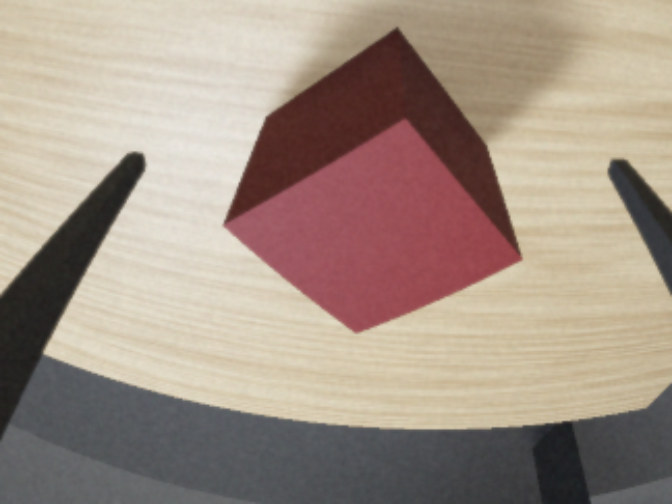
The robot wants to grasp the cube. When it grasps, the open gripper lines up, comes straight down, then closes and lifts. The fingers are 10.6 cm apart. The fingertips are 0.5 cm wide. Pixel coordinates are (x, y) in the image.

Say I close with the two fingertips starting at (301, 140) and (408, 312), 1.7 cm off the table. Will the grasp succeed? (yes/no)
no
